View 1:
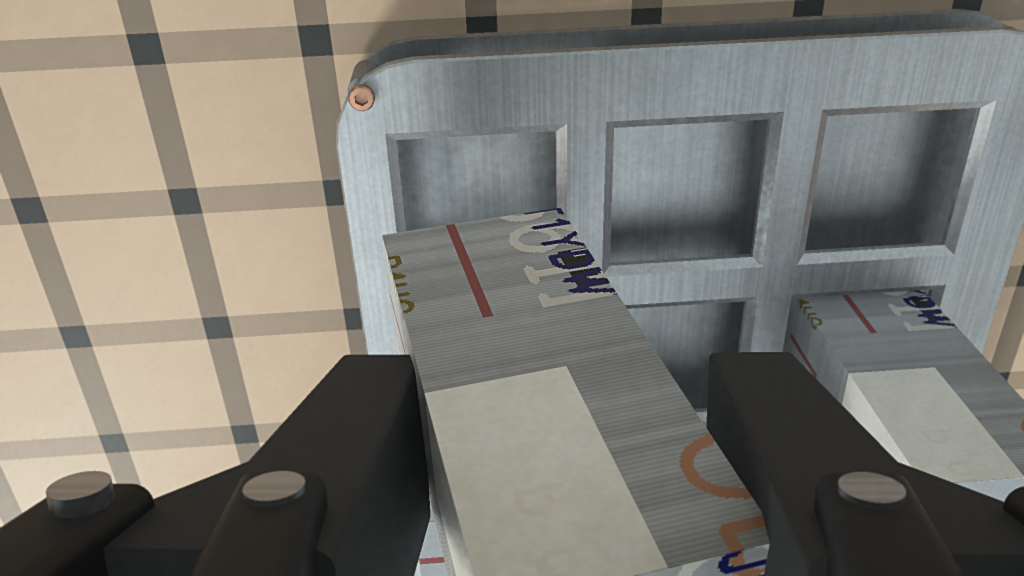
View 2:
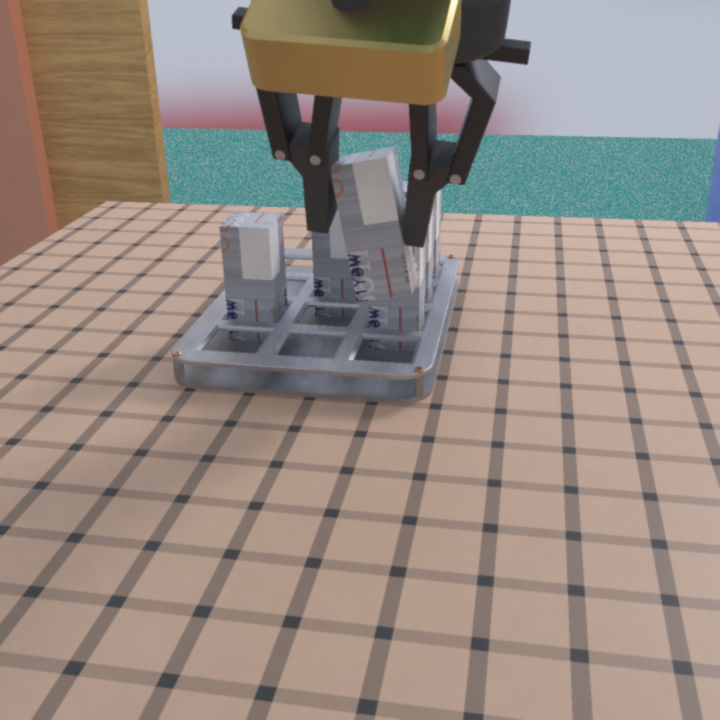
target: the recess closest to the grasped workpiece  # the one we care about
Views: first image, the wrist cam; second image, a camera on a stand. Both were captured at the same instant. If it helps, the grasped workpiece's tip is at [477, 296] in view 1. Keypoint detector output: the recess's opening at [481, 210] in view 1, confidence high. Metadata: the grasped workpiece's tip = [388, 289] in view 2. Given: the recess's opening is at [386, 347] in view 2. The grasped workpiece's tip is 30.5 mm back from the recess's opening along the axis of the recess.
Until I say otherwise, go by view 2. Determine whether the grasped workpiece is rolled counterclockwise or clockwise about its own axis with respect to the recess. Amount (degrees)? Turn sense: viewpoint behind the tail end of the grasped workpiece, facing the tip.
0°

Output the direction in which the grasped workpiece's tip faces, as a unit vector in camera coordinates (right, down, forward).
[0.19, 0.91, 0.36]

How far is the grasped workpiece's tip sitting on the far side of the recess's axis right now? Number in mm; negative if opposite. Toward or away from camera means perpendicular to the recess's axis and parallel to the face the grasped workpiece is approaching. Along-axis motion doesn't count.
-1

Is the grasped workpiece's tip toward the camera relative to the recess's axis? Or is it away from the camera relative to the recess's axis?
toward

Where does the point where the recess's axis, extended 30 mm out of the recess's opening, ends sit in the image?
[385, 289]

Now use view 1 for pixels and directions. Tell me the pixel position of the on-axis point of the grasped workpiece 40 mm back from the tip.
[558, 492]

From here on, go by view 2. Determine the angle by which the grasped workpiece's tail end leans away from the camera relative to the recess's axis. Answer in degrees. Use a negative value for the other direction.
4

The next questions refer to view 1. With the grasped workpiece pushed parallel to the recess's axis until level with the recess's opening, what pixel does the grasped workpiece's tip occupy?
[471, 205]

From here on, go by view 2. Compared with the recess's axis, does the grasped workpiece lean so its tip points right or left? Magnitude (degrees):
right, 10°

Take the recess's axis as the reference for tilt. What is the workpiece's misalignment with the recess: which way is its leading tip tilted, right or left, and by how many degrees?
Right, 10 degrees

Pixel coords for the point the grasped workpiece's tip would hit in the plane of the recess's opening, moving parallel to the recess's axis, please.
[389, 349]

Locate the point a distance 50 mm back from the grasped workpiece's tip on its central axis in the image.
[368, 182]

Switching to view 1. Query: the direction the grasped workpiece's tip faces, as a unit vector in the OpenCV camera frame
[-0.25, -0.53, 0.81]

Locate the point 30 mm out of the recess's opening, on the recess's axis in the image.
[488, 300]

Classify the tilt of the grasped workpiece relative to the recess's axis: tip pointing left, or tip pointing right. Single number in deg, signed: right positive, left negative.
-11
